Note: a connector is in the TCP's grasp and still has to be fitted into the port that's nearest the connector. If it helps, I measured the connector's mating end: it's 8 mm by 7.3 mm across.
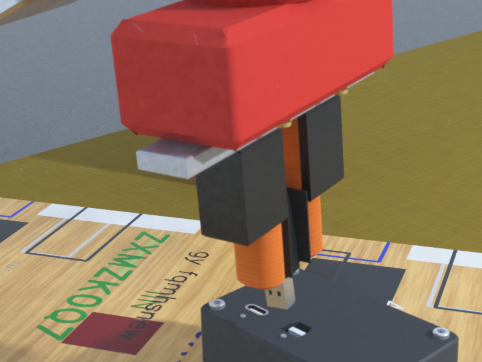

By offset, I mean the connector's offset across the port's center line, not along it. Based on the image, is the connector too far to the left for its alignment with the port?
Yes

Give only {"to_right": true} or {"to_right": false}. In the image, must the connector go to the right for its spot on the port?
{"to_right": true}

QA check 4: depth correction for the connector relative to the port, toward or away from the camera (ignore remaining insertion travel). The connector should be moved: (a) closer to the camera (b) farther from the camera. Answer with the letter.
b

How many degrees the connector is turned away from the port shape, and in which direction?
12° counterclockwise

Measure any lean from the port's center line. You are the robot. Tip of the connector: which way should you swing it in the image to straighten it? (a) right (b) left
b
